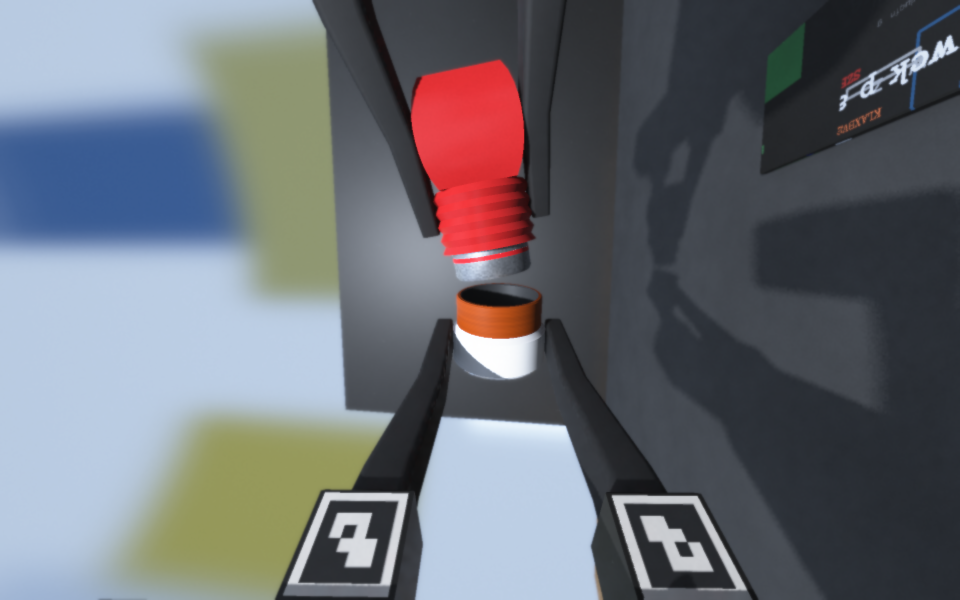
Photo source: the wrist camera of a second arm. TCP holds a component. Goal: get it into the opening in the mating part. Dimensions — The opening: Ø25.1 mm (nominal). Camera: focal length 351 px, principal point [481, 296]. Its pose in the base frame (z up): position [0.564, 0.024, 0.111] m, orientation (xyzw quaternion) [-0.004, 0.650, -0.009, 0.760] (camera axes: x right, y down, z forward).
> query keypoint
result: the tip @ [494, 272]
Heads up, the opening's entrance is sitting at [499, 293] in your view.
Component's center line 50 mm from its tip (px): [465, 110]
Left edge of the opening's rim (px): [461, 293]
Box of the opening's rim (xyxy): [461, 284, 537, 305]
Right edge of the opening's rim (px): [537, 294]
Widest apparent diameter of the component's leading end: 71 px
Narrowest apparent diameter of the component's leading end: 10 px
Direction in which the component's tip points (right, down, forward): [0.18, 0.96, 0.20]
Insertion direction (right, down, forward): [0.00, 0.95, 0.30]
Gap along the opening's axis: 6.9 mm
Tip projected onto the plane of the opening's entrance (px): [494, 292]
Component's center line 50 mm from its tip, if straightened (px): [495, 103]
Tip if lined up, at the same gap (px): [499, 273]
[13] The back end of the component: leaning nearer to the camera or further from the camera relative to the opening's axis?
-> Further
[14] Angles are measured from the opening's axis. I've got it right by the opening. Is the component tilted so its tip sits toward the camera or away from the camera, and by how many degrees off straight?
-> Tip toward the camera, 5°
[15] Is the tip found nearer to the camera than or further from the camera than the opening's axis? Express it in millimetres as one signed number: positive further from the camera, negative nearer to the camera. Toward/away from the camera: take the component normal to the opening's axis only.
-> 1.1
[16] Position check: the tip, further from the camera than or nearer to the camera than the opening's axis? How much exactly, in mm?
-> Further, 1.1 mm
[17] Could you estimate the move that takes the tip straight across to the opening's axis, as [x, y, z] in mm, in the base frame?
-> [-0.9, 0.3, -1.9]
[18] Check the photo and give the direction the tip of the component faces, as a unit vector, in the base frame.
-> [0.24, 0.96, -0.16]
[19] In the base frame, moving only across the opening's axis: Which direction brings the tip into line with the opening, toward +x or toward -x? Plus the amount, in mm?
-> -x, 0.9 mm
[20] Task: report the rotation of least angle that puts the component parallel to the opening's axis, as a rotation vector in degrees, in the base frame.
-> [10, -3, -4]
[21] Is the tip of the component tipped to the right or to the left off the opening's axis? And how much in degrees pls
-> Right, 10°
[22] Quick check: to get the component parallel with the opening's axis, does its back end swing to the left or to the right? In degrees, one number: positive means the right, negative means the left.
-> 10
